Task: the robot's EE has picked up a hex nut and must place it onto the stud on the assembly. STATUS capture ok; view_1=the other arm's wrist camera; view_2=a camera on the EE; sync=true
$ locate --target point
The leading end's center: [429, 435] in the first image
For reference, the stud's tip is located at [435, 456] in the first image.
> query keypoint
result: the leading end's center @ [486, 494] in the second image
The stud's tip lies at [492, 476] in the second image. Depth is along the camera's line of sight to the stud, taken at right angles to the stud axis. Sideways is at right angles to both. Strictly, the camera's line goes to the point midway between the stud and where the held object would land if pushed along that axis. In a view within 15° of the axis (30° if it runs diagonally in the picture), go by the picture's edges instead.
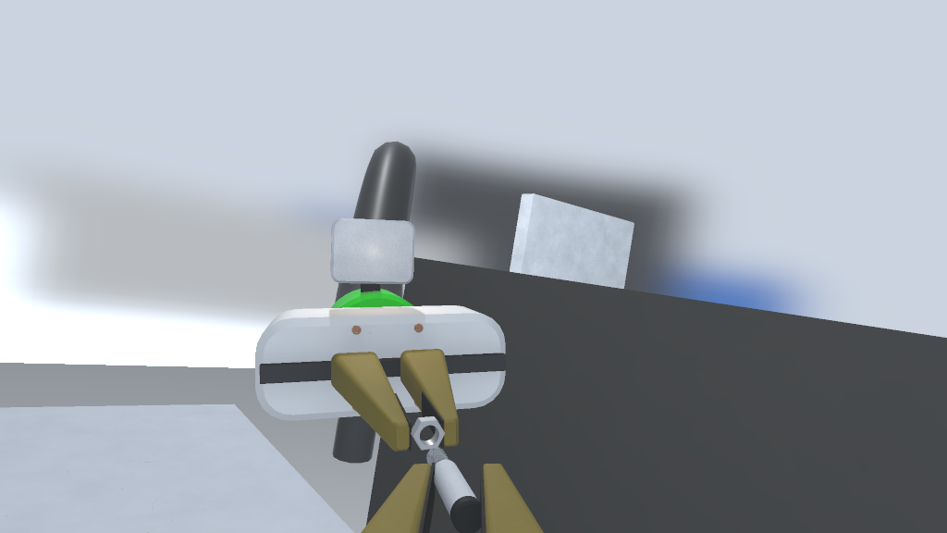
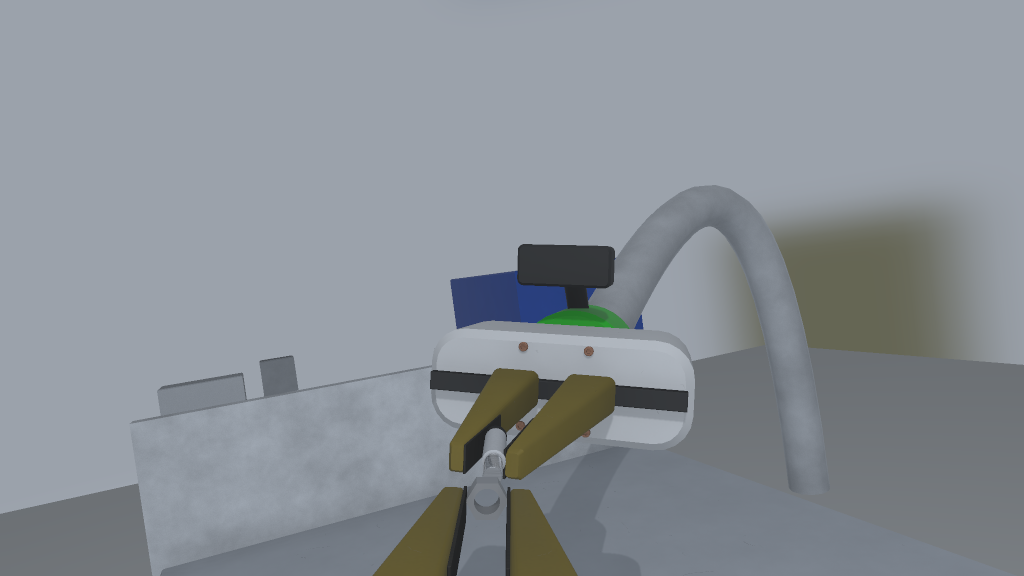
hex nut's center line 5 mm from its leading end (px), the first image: [425, 431]
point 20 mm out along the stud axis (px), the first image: [424, 436]
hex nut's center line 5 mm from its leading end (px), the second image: [486, 501]
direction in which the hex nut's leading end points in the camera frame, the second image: [-0.07, -0.05, 1.00]
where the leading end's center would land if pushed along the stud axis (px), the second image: [488, 472]
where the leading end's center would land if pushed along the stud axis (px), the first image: [439, 452]
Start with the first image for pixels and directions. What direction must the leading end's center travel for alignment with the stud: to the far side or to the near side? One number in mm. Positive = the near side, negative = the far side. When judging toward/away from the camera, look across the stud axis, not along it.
-1
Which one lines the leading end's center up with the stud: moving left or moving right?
left
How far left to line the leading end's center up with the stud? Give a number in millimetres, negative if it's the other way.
+2
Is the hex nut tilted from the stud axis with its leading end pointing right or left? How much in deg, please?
4° right
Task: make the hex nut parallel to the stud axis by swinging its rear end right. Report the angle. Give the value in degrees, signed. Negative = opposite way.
+4
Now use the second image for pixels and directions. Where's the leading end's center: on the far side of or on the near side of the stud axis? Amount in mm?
1 mm to the near side
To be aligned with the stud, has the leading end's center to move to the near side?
no
